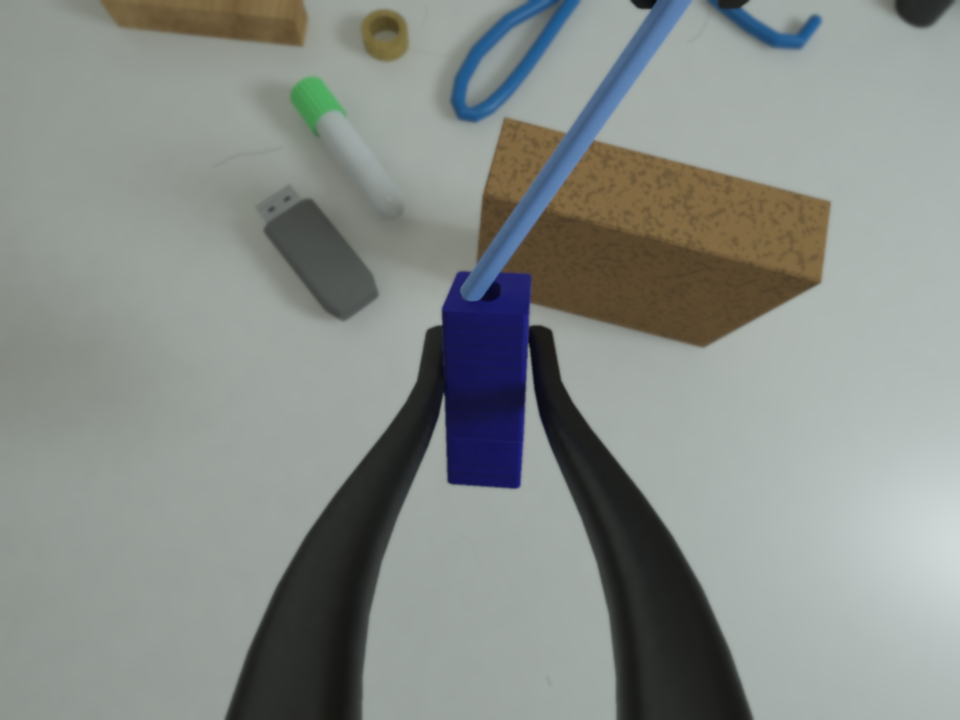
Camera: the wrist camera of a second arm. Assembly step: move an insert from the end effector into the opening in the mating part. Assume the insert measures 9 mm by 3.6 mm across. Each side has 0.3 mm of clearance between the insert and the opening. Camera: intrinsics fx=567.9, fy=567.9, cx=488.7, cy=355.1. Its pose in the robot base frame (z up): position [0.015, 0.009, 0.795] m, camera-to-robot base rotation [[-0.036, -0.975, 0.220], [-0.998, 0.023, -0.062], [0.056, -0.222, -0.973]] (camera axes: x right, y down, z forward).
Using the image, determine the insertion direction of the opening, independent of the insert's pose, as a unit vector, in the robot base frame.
[-0.76, 0.00, -0.65]
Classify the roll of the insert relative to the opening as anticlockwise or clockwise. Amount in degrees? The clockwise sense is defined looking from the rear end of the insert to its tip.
Clockwise, 10 degrees
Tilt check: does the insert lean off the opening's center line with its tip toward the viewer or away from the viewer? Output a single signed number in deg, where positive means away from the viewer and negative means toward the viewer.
3
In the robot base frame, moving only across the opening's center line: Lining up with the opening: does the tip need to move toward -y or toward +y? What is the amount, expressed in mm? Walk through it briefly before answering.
Move to the right ≈ 3.1 mm, along [-0.03, -1.00, 0.04]
Move away from the viewer ≈ 4.9 mm, along [0.65, -0.05, -0.76]
y: 3.1 × -1.0 + 4.9 × -0.05 = -3.3 mm
So: -y, 3.3 mm
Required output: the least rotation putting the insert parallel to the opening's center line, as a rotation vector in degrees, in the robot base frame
[-21, 4, 25]
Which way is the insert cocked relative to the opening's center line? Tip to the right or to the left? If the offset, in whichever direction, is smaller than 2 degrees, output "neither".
Left
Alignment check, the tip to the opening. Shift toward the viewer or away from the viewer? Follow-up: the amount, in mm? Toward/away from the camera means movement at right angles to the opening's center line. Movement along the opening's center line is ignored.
Away, 4.9 mm
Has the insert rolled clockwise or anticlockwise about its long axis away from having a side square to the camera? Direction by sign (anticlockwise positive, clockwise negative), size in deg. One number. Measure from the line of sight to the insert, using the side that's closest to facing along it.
-4
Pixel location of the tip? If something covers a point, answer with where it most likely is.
(471, 293)
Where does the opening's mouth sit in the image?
(489, 291)
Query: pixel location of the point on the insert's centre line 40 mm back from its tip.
(634, 59)
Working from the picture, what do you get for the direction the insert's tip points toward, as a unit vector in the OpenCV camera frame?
[-0.55, 0.72, 0.42]
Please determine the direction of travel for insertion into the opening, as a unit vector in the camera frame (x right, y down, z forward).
[-0.01, 0.89, 0.46]
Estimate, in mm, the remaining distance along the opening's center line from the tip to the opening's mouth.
1.5 mm
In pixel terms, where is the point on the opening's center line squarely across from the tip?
(489, 282)
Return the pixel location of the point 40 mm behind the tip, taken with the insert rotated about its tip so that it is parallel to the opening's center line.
(469, 1)
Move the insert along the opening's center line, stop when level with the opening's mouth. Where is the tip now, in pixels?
(471, 301)
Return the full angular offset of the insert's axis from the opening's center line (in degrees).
33 degrees
